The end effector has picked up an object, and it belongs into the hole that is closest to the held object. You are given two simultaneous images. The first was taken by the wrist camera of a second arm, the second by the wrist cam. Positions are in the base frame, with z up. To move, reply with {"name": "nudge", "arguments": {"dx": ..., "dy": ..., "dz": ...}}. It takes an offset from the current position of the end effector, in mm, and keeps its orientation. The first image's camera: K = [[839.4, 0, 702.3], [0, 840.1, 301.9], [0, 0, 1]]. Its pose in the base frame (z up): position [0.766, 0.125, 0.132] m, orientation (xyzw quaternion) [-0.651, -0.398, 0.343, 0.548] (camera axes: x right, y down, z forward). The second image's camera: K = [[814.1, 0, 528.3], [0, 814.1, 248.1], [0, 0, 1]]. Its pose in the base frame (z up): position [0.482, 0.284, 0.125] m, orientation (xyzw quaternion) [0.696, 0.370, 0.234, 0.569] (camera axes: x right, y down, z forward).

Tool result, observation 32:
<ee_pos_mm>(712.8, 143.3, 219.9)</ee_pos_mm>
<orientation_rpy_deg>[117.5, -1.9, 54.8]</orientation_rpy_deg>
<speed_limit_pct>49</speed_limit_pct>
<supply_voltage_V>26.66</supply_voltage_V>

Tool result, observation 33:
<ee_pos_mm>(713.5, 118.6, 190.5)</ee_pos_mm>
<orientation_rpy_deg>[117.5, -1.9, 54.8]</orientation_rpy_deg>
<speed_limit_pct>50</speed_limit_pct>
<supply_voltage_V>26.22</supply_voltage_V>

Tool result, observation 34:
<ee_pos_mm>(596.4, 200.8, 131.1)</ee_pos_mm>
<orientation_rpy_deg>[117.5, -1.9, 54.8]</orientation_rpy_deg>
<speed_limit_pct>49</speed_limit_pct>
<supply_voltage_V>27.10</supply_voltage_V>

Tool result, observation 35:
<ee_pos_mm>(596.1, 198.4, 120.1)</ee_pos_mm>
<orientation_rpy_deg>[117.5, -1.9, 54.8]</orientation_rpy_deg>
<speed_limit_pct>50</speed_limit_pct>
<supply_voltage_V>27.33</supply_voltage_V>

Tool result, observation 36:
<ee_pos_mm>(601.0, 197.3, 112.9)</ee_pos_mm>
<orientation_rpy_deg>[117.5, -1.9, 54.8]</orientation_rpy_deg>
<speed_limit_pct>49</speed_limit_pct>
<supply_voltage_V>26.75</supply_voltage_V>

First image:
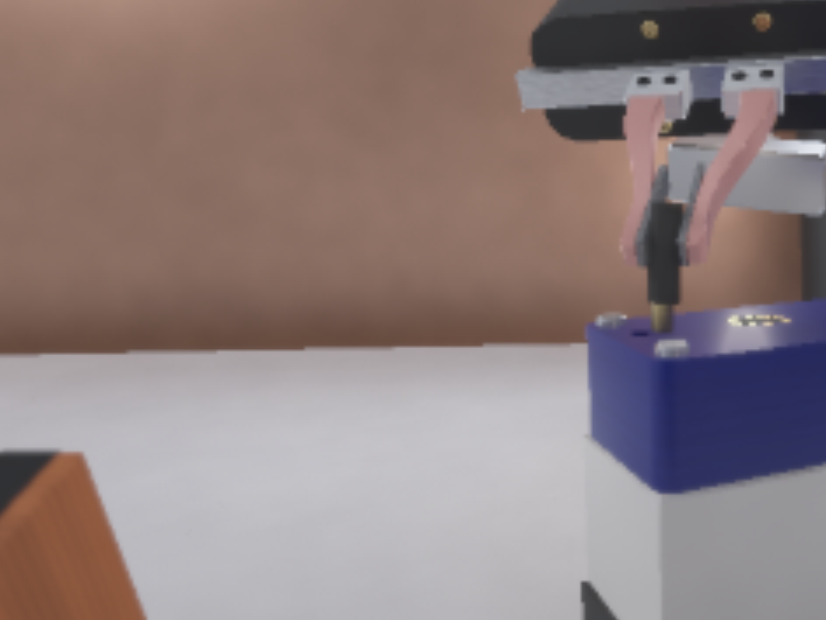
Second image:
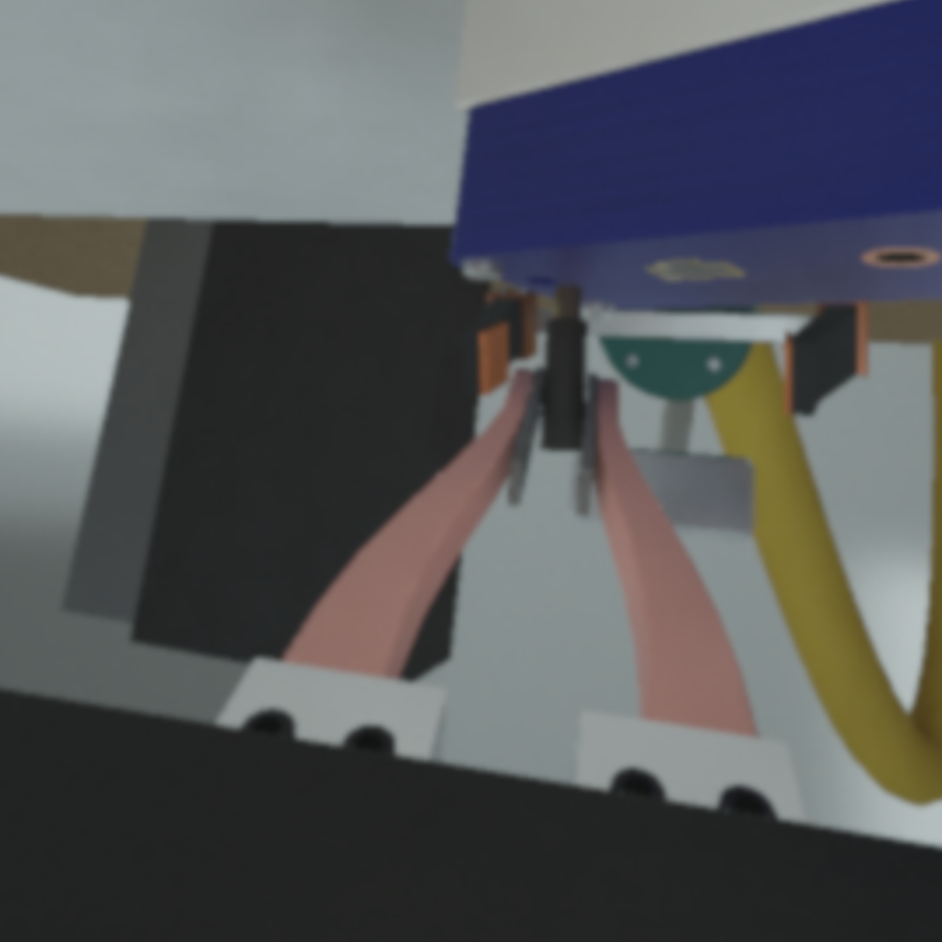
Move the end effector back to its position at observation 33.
{"name": "nudge", "arguments": {"dx": 112.5, "dy": -78.7, "dz": 77.6}}
